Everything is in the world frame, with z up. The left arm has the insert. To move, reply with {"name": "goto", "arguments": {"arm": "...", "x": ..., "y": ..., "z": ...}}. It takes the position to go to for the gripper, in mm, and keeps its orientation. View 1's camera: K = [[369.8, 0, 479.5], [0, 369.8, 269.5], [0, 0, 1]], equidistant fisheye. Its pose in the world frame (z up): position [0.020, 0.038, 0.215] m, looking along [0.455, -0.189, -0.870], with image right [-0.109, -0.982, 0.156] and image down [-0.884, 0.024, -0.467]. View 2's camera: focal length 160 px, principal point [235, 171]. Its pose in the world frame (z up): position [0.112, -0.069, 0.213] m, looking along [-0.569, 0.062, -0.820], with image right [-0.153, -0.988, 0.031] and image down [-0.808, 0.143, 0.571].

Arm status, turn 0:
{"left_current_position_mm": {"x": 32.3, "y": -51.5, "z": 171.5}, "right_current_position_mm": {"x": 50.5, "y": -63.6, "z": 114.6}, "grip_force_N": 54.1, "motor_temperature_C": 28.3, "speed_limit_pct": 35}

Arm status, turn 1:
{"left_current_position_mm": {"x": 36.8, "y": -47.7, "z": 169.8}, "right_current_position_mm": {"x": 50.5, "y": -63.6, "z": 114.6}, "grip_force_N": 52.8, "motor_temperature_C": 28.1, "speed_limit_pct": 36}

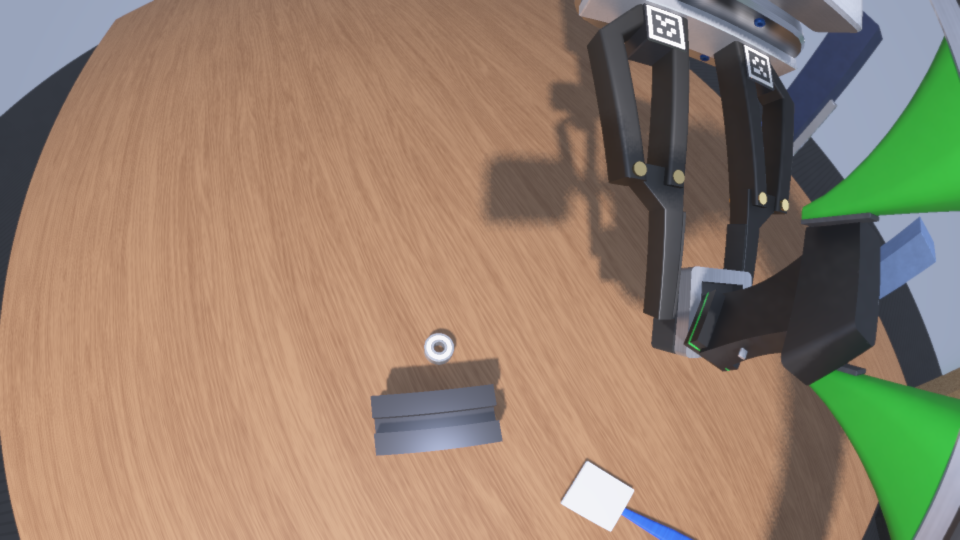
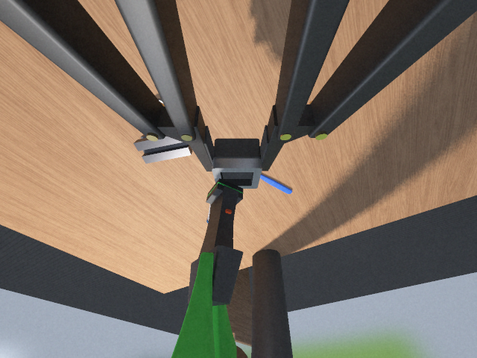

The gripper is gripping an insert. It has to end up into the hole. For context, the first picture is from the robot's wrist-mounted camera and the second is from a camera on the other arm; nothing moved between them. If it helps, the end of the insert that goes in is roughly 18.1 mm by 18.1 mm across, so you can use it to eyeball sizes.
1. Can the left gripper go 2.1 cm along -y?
{"name": "goto", "arguments": {"arm": "left", "x": 36.8, "y": -68.7, "z": 169.8}}

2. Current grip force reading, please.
52.8 N
